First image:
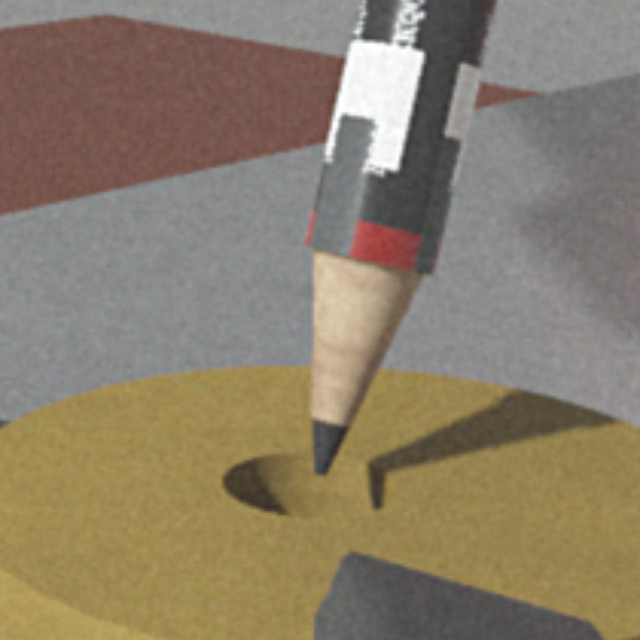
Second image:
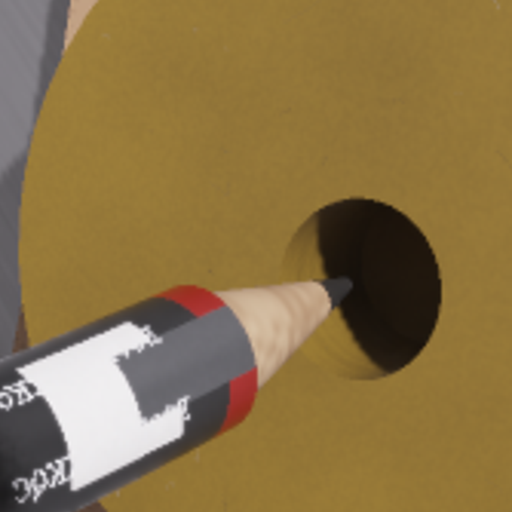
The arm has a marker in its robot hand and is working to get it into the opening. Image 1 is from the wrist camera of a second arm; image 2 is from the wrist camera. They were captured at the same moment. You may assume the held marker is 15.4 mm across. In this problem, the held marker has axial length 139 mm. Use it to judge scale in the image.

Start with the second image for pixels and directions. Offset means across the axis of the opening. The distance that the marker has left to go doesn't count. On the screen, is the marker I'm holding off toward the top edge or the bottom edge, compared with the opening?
top

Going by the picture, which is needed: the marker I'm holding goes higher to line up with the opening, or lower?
lower

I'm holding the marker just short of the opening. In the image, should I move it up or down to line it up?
down

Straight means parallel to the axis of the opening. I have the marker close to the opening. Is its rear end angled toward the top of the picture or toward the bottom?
Bottom

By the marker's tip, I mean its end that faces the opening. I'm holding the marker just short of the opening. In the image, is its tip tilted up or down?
Up

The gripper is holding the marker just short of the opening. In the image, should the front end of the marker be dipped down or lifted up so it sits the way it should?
down

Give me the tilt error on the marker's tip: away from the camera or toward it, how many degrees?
Toward the camera, 17°

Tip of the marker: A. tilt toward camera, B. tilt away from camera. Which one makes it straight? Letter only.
B

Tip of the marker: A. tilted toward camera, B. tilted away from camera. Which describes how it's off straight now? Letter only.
A
